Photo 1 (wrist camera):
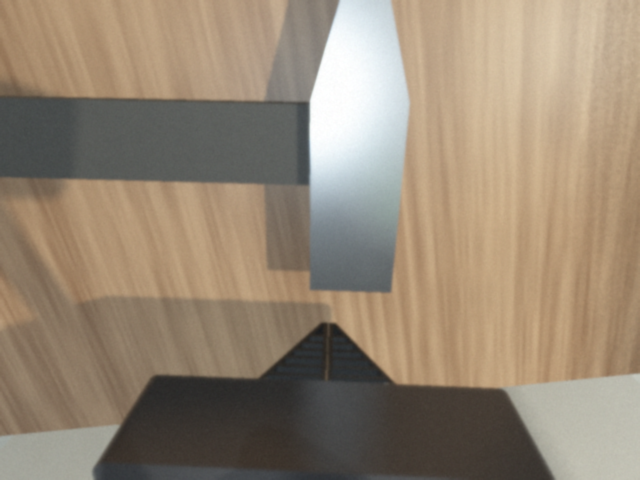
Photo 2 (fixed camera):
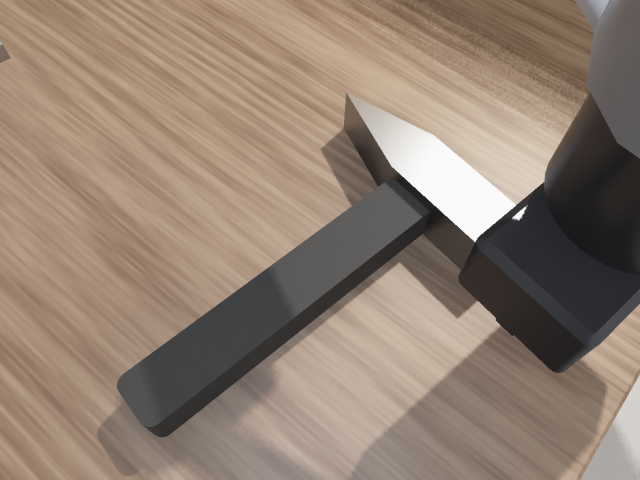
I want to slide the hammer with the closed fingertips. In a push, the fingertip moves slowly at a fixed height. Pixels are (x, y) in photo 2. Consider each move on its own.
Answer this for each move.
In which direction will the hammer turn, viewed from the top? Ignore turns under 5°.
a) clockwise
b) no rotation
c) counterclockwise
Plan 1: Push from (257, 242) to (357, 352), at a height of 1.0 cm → c
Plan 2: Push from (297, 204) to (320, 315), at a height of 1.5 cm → c
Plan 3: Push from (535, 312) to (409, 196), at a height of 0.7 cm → b
